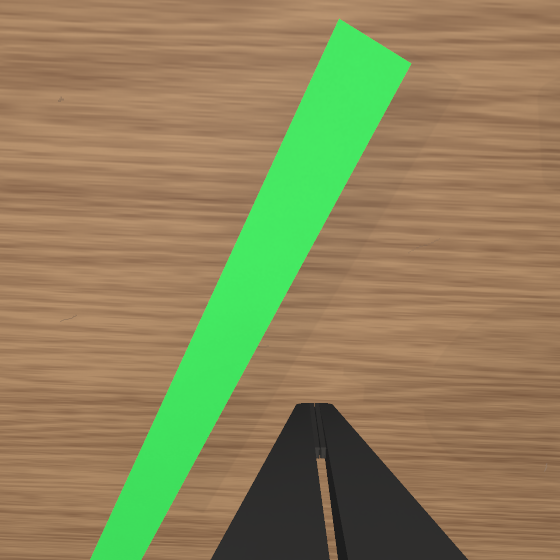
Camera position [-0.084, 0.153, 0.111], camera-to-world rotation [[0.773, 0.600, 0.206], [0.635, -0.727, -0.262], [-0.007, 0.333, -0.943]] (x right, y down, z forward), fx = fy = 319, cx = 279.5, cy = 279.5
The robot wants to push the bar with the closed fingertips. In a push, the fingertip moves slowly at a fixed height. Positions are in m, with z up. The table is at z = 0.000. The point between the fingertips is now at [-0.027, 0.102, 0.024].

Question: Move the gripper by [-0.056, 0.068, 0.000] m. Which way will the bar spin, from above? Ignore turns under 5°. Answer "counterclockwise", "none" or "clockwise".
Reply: counterclockwise

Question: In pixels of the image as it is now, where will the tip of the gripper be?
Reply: [326, 117]

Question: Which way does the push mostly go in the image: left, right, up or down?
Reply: up

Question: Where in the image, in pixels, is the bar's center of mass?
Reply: [213, 356]

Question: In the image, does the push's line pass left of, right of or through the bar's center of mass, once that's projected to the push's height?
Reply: Right of it

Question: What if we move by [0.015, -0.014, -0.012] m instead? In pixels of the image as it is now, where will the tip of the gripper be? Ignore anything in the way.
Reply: [317, 426]

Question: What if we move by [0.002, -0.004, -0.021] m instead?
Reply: [307, 379]

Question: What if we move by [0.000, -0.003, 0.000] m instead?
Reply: [308, 412]
